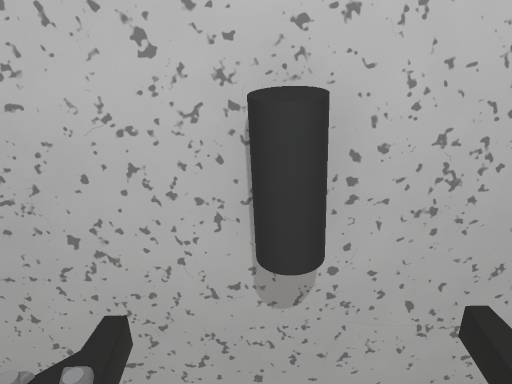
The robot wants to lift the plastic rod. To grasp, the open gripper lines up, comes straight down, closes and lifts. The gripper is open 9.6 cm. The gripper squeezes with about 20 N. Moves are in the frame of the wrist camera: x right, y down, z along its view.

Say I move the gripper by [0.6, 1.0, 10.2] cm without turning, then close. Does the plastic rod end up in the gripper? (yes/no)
no
